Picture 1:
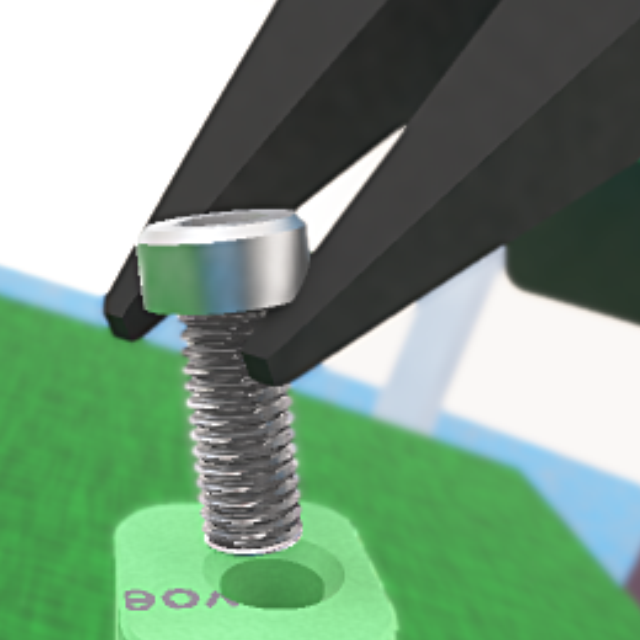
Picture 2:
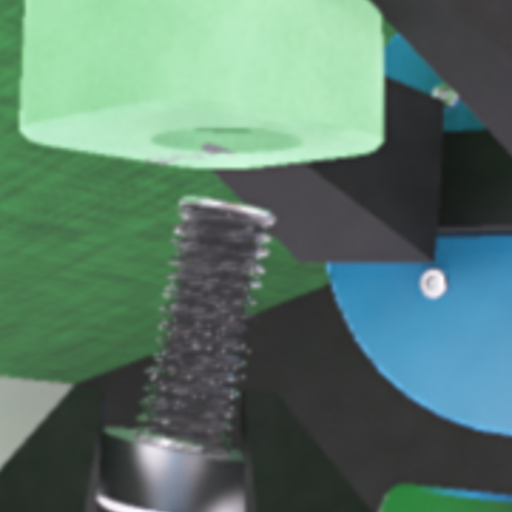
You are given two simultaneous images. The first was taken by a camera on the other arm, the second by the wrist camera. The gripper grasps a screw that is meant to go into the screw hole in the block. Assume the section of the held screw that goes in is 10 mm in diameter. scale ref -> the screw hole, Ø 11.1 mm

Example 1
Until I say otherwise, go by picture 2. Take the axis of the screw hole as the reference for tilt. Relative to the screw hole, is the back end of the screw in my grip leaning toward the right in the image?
No
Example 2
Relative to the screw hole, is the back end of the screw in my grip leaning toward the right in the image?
No
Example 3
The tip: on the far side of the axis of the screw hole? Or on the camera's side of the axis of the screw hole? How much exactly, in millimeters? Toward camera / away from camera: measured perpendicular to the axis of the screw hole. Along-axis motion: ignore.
Far side, 4.3 mm
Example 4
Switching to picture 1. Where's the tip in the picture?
x=253, y=537
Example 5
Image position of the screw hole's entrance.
x=273, y=570
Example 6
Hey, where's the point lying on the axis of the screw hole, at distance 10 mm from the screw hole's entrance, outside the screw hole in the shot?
x=279, y=484
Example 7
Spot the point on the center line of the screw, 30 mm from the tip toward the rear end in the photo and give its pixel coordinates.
x=221, y=230
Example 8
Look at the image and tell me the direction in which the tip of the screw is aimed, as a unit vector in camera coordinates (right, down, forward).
[0.10, 0.93, 0.37]
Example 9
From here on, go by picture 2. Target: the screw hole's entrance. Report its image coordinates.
x=227, y=141
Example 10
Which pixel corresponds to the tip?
x=228, y=206
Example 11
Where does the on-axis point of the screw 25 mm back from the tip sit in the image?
x=179, y=455
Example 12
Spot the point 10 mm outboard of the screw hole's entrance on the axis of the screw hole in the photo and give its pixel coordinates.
x=225, y=245
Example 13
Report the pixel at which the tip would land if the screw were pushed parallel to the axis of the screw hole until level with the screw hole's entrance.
x=228, y=148
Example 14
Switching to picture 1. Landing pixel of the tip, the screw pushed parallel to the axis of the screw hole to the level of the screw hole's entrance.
x=251, y=588
